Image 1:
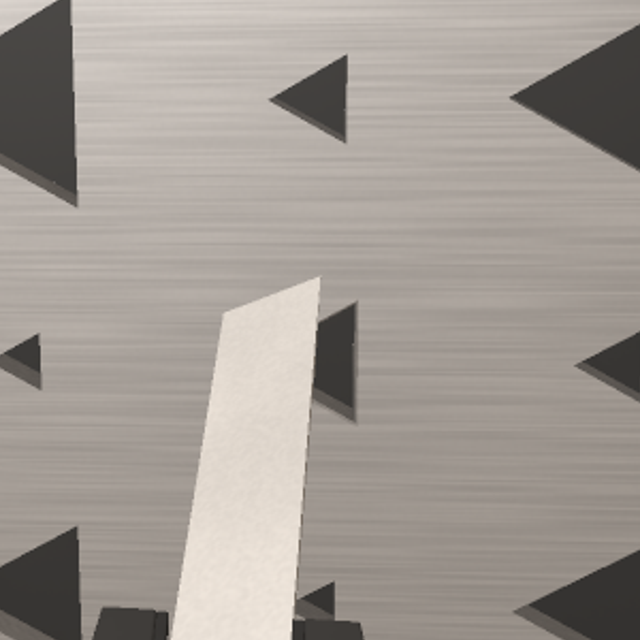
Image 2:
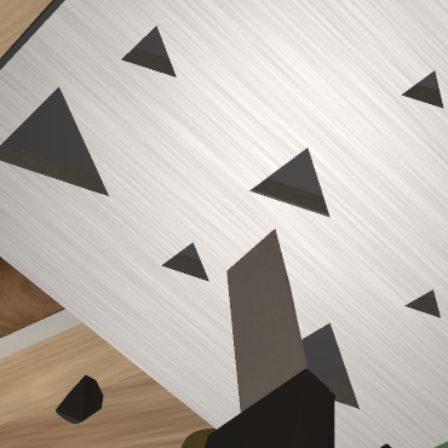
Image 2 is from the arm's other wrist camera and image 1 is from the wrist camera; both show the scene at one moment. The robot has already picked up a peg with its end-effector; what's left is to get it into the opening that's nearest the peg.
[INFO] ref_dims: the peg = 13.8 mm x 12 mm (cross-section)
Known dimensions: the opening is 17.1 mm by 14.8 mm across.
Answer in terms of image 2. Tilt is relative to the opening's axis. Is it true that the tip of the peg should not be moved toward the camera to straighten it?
No

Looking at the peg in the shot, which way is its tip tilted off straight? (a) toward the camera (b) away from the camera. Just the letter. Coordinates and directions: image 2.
b

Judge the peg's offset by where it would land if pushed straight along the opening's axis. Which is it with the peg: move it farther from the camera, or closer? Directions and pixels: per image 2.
Move it closer to the camera, 11.6 mm.

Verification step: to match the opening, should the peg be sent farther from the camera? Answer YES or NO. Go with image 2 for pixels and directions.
NO

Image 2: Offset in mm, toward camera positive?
-11.6 mm

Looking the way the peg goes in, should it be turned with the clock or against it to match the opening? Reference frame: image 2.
Against it

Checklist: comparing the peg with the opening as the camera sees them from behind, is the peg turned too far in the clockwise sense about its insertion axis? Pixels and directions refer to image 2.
Yes

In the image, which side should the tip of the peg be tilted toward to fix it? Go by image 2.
Right

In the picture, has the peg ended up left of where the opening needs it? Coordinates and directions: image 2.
Yes

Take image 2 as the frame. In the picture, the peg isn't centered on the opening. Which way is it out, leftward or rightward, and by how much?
Leftward, 1.4 mm
